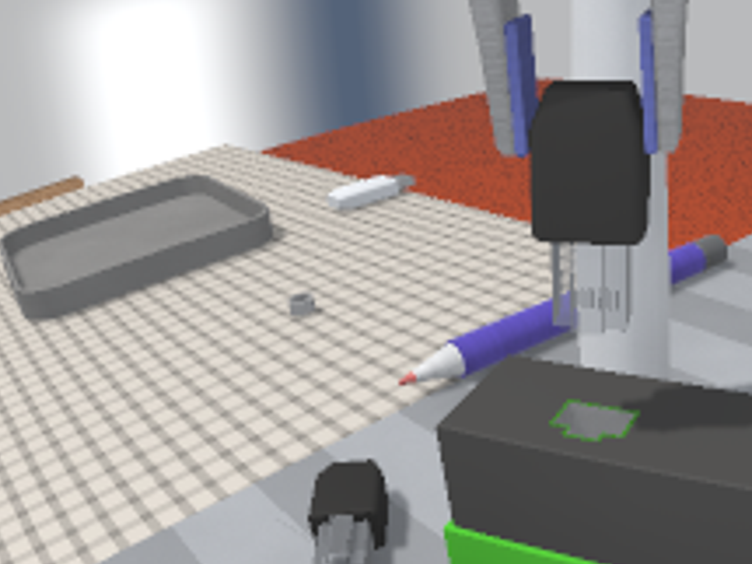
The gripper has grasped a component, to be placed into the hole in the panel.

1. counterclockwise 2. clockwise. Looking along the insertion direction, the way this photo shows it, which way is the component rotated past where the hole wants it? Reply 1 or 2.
1
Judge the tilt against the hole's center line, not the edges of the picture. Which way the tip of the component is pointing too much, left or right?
It points too much to the left.
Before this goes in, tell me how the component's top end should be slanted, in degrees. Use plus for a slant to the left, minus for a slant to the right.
+2°
